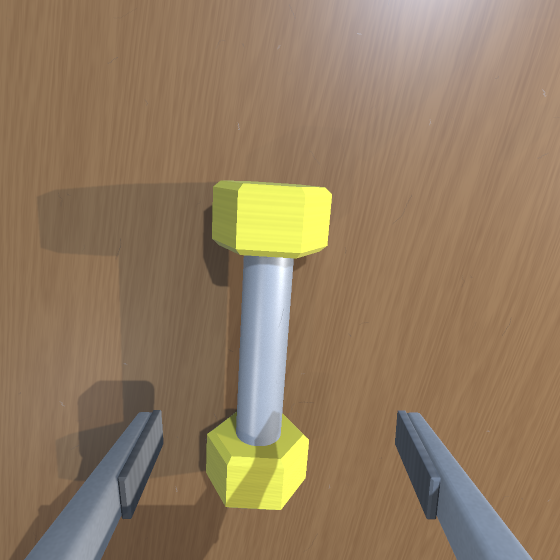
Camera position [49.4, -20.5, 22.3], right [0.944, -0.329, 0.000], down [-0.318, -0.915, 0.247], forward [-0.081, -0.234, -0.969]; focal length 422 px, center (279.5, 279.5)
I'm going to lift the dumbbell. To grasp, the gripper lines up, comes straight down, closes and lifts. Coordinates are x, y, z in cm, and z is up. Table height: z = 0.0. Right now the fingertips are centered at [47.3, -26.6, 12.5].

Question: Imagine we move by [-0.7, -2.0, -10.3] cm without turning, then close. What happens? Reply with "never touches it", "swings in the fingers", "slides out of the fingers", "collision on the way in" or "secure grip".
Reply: secure grip

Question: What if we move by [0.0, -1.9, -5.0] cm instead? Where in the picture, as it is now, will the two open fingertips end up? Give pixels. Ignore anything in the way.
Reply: [216, 391] and [374, 391]

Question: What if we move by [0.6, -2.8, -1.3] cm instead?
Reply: [229, 471] and [428, 471]

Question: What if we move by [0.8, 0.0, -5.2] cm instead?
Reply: [219, 340] and [379, 340]

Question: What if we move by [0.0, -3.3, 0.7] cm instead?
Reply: [204, 544] and [435, 545]

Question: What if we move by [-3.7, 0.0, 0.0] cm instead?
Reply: [35, 466] and [261, 466]

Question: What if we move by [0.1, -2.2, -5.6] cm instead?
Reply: [224, 389] and [376, 390]

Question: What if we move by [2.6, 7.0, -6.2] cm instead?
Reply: [198, 142] and [367, 142]
